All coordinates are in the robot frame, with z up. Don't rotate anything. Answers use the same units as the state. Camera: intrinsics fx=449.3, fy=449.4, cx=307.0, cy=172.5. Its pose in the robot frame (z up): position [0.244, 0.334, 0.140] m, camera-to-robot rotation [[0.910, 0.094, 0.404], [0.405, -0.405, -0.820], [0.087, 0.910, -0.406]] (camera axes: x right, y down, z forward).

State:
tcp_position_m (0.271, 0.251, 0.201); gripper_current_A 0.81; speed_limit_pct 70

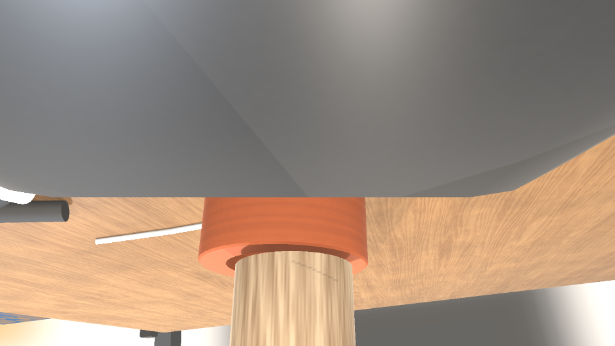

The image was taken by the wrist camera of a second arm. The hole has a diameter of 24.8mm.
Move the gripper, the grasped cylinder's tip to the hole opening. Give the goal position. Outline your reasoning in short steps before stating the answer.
Now at (0.271, 0.251, 0.201)
Move by (0.001, -0.008, -0.002)
x: 0.271 + 0.001 = 0.272
y: 0.251 - 0.008 = 0.243
z: 0.201 - 0.002 = 0.199
Answer: (0.272, 0.243, 0.199)
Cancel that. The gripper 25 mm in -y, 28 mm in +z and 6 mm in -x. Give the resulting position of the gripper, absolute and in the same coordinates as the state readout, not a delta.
(0.265, 0.226, 0.229)
